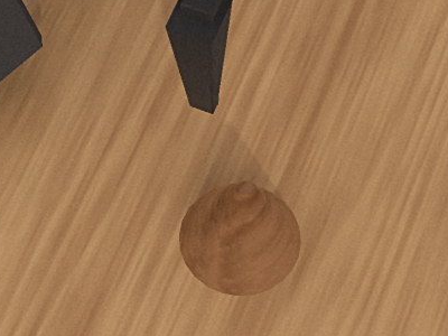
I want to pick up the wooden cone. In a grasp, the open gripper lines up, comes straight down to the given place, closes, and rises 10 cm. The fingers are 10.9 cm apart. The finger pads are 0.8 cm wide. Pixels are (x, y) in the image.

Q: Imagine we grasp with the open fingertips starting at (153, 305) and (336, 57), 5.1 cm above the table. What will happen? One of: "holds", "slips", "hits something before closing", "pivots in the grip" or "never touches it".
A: never touches it
